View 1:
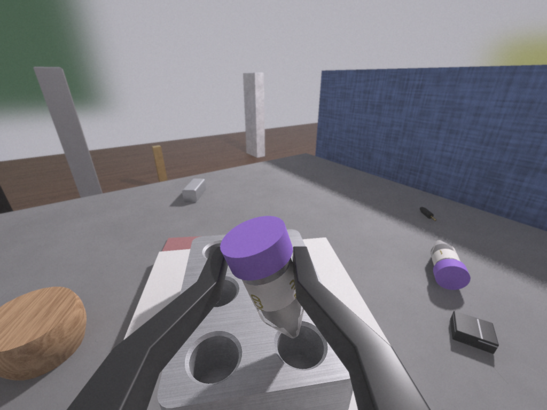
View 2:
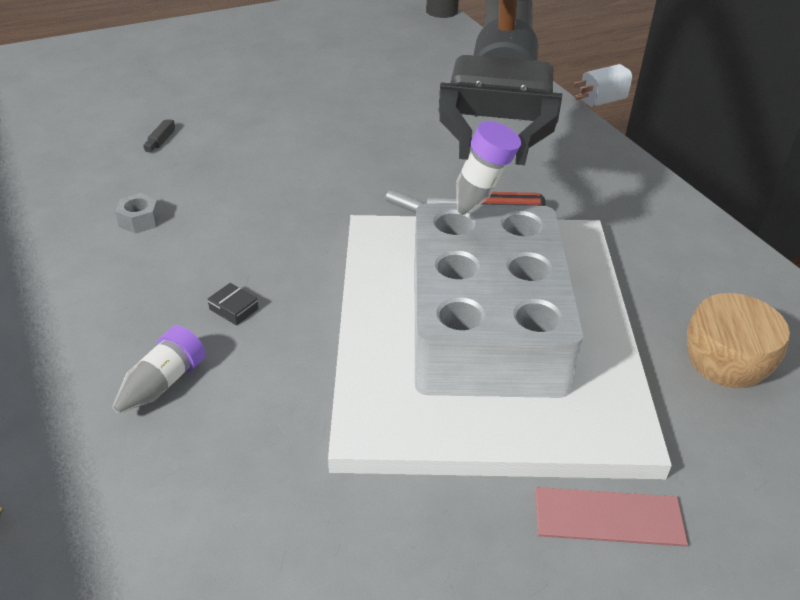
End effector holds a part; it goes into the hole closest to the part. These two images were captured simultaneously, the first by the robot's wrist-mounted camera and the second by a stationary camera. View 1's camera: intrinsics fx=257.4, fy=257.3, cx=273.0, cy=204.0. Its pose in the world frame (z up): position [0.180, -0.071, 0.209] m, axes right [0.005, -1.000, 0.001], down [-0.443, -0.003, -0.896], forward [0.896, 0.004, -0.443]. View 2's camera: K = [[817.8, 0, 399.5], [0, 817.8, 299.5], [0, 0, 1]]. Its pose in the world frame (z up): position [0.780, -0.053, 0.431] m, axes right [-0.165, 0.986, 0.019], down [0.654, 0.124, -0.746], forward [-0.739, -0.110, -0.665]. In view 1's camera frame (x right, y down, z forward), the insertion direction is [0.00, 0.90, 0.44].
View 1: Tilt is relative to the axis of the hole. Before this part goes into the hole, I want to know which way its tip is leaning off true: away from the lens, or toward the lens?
Away from the lens
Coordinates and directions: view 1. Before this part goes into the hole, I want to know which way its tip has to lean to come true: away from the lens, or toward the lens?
Toward the lens
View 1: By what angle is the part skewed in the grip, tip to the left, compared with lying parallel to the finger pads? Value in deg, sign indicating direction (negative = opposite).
-18
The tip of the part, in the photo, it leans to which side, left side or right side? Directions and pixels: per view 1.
right
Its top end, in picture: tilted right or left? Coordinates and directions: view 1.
left
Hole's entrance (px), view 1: (300,343)
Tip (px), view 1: (293,333)
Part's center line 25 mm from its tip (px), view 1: (281,303)
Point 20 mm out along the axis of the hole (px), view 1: (302,319)
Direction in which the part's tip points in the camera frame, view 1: [0.30, 0.85, 0.43]
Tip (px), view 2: (461,213)
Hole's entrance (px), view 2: (454,222)
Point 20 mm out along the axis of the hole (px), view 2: (456,199)
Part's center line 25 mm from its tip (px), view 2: (473,187)
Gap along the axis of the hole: 9 mm
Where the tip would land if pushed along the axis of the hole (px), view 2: (460,222)
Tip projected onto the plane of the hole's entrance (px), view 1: (293,343)
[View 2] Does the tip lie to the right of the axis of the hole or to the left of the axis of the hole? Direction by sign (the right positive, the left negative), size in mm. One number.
4
